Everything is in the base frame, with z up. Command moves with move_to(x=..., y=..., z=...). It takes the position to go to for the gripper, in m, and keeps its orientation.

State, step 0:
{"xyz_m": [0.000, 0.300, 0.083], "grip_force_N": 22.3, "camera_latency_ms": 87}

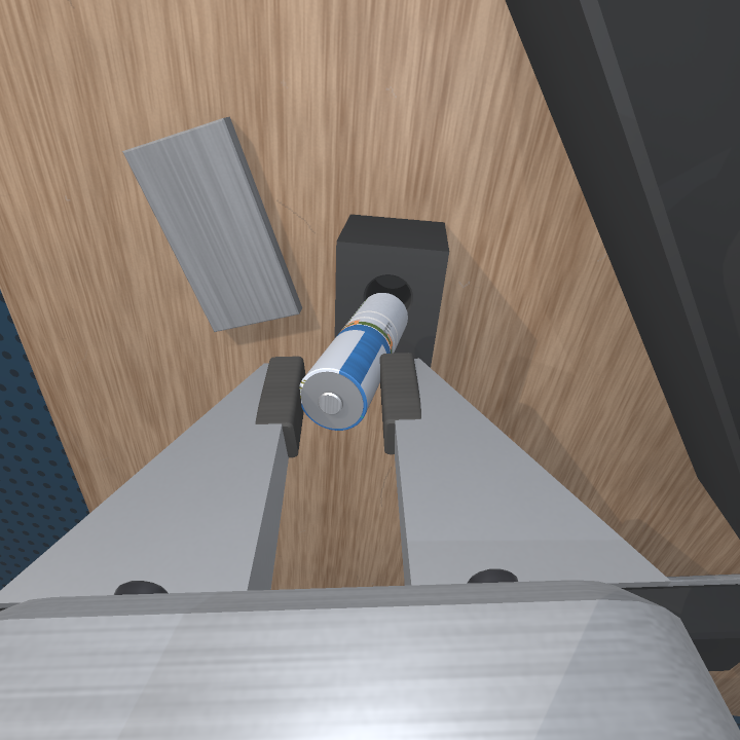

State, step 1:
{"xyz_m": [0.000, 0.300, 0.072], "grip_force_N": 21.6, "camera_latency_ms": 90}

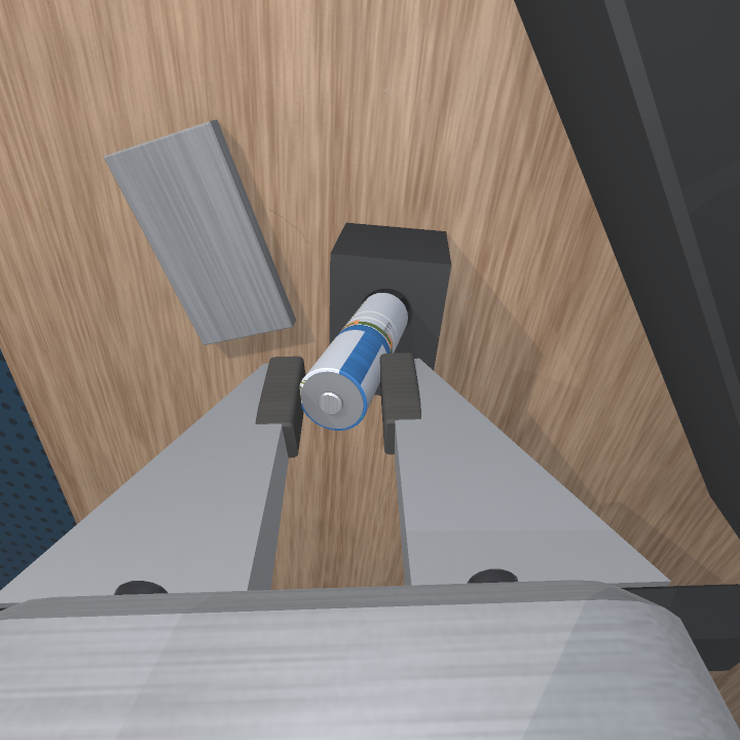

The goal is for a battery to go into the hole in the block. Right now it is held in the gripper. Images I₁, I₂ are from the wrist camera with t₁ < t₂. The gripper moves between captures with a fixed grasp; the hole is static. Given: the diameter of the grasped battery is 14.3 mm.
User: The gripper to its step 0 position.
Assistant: move_to(x=0.000, y=0.300, z=0.083)
